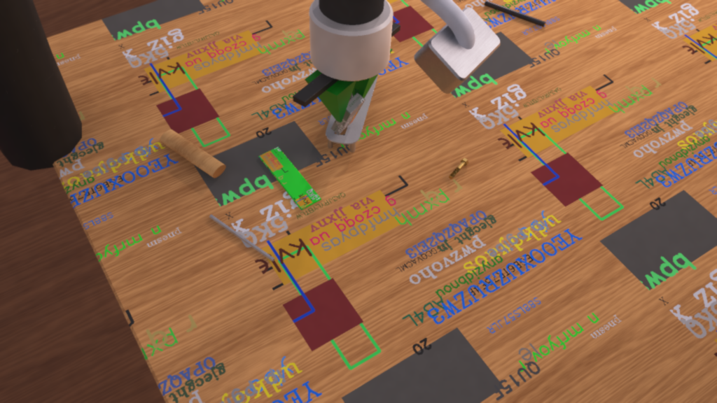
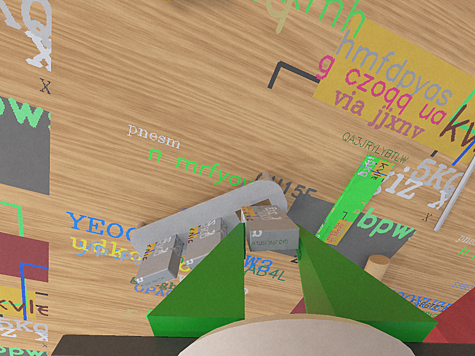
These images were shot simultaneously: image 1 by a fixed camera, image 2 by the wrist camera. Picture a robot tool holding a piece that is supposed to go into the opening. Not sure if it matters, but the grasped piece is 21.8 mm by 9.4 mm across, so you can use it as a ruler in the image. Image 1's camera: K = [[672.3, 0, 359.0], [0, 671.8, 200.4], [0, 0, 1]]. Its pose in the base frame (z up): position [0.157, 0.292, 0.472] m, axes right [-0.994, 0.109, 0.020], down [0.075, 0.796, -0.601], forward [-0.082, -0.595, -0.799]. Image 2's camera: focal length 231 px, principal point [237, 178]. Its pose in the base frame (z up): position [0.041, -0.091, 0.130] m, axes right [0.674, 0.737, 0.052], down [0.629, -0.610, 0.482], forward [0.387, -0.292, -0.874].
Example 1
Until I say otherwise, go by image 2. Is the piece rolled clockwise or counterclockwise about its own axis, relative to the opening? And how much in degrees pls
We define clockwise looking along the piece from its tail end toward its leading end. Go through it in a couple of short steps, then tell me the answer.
Across its leading end, its midline runs from [242, 213] to [275, 212]
Matched to the opening, that would run from [243, 220] to [274, 205]
So it's rolled about 24° clockwise
So: clockwise, 24°

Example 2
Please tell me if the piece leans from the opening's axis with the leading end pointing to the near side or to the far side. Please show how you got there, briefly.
If it were straight, the piece would be seen about 38° from end-on
It's seen about 19° from end-on
Its tail end leans 38 - 19 = 19° to the near side, so its leading end points to the far side
So: far side

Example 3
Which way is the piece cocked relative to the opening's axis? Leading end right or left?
left

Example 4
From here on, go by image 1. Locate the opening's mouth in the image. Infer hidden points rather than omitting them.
[342, 125]

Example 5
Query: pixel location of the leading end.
[341, 125]

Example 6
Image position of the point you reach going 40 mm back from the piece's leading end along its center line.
[353, 103]

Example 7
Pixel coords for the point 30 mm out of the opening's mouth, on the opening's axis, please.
[342, 102]

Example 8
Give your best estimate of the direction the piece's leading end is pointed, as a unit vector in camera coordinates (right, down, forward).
[-0.29, 0.37, 0.88]

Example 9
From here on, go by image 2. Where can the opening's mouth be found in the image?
[254, 211]

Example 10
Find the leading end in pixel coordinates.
[258, 213]

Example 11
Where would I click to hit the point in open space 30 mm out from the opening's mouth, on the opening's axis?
[261, 246]

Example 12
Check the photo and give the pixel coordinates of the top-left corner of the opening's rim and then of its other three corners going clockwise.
[234, 211], [268, 198], [274, 210], [241, 222]

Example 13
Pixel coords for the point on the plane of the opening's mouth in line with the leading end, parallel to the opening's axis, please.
[258, 209]

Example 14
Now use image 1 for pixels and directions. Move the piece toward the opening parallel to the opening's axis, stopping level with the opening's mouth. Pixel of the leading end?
[341, 127]

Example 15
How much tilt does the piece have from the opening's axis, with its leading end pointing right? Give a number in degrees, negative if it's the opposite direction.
-15

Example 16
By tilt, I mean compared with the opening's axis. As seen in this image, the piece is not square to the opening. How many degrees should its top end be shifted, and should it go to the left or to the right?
15 degrees, to the left

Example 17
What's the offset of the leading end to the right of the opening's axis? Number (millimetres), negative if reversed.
-0.5
